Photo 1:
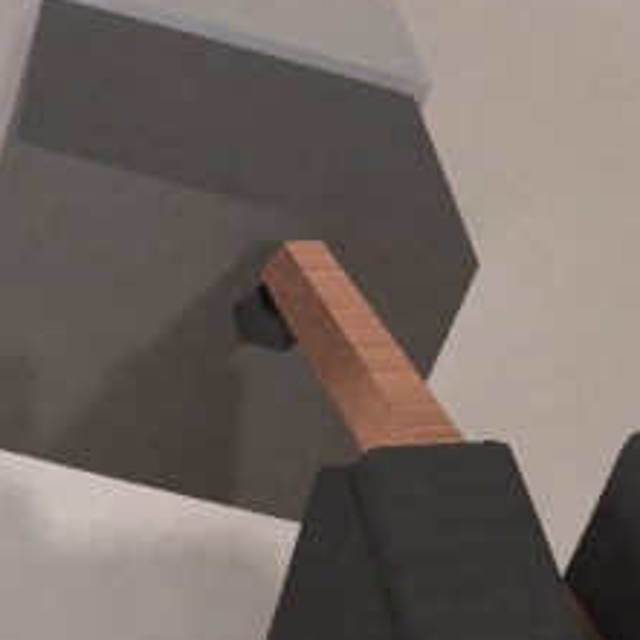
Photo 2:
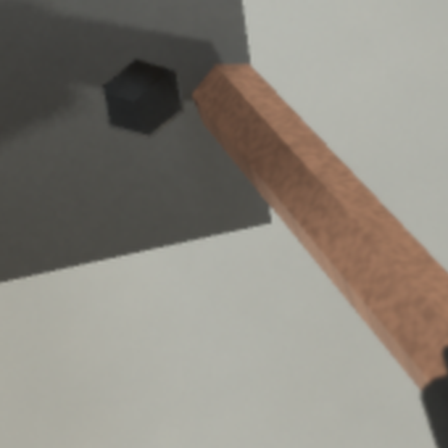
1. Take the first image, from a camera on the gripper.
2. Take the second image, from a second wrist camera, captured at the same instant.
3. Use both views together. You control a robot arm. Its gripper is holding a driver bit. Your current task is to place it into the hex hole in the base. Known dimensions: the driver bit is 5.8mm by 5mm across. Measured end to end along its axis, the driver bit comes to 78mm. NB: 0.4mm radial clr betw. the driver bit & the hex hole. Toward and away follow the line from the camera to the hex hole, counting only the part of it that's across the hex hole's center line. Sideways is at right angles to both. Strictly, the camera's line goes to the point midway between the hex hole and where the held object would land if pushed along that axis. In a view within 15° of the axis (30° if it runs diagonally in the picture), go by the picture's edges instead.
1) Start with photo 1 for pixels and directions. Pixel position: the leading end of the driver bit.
(297, 271)

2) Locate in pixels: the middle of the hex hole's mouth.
(275, 318)

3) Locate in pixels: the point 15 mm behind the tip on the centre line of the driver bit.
(356, 361)

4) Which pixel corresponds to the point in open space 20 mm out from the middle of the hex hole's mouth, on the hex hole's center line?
(294, 479)

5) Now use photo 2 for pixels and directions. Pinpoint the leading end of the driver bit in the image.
(224, 91)

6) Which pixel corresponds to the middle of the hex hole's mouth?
(143, 99)

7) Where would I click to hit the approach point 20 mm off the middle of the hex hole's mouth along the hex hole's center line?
(201, 224)

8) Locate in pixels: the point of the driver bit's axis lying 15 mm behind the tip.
(317, 198)

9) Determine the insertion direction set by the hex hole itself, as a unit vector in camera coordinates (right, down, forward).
[-0.10, -0.38, 0.92]

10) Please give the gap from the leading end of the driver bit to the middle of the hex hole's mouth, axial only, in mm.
2.9

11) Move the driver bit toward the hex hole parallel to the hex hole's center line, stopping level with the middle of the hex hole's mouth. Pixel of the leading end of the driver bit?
(215, 77)

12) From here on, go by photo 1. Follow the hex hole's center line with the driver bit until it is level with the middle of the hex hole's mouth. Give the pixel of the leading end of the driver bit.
(294, 252)

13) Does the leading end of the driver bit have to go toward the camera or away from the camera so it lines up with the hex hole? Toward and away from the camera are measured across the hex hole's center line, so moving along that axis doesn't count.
away

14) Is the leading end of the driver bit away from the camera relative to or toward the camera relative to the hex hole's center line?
toward

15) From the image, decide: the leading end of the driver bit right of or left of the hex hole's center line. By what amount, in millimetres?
2.1 mm right

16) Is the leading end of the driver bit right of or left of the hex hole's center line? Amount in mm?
2.1 mm right

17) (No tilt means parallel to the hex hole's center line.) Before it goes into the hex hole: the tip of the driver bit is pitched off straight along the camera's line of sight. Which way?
Away from the lens

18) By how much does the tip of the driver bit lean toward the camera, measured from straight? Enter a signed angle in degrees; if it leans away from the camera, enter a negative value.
-5.0°

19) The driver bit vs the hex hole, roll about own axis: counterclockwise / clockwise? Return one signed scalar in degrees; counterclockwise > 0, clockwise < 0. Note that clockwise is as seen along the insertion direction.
+12.6

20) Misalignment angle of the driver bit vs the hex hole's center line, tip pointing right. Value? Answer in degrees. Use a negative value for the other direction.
-10.9
